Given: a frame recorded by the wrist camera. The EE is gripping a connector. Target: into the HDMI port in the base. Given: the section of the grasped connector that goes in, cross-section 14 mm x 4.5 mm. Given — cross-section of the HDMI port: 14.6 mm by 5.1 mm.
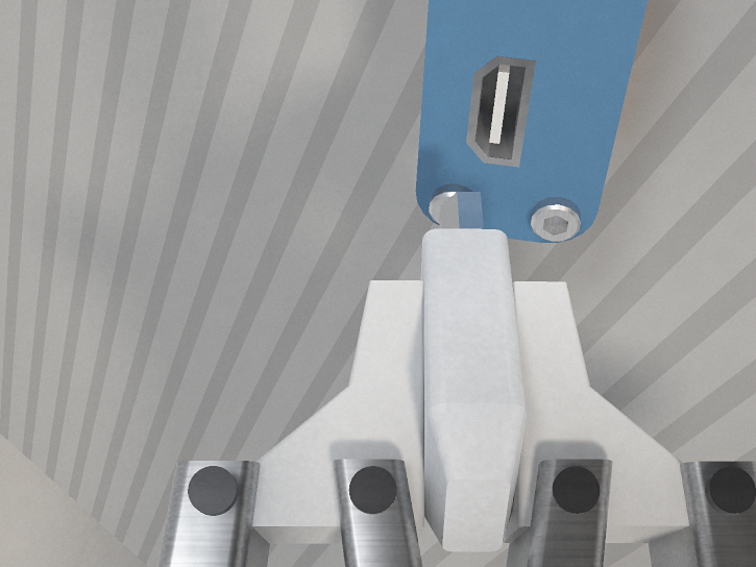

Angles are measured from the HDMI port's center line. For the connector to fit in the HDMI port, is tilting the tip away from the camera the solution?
No
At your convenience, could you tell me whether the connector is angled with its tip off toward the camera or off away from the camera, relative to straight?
Away
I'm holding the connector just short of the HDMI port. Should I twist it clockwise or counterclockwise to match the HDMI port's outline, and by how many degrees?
Clockwise, 2 degrees.
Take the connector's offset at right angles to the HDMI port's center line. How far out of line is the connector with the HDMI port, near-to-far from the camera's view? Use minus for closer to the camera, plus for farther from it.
+4.7 mm
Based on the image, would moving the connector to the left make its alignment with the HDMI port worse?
Yes
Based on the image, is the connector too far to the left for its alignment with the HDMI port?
Yes
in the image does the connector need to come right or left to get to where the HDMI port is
right
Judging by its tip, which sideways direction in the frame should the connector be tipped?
Right
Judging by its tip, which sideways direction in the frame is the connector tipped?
Left
